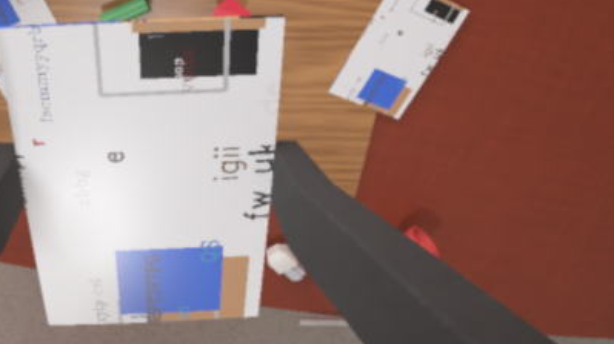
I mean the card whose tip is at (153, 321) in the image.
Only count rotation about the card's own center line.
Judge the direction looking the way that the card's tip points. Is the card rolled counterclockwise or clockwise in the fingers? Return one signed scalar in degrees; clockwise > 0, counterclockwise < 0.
-2

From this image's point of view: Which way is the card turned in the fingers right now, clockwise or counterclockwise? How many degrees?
Counterclockwise, 2 degrees

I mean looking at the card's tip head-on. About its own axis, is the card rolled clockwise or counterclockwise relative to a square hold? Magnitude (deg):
Clockwise, 2 degrees
